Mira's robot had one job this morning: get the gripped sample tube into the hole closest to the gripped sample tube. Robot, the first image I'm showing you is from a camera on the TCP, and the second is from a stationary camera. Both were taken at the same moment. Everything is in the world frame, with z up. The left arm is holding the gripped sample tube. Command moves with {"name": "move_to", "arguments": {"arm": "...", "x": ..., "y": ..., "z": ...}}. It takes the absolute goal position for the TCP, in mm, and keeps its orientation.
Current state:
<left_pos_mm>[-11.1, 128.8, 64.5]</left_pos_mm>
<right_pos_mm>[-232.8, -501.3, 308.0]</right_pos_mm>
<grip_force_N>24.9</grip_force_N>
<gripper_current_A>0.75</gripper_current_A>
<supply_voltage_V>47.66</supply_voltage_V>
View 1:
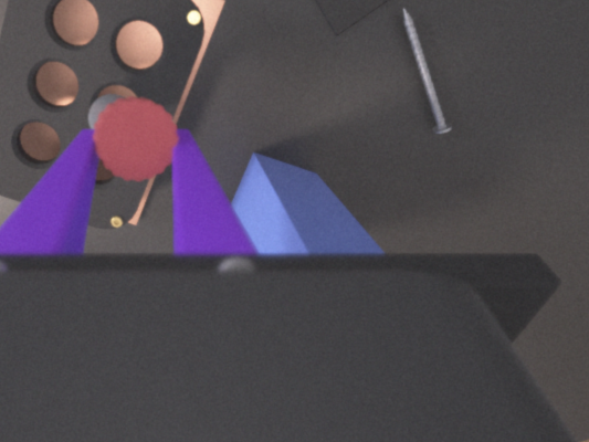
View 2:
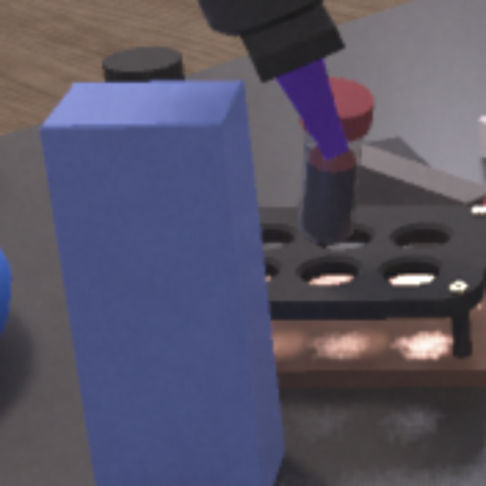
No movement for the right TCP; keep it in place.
{"name": "move_to", "arguments": {"arm": "right", "x": -232.8, "y": -501.3, "z": 308.0}}
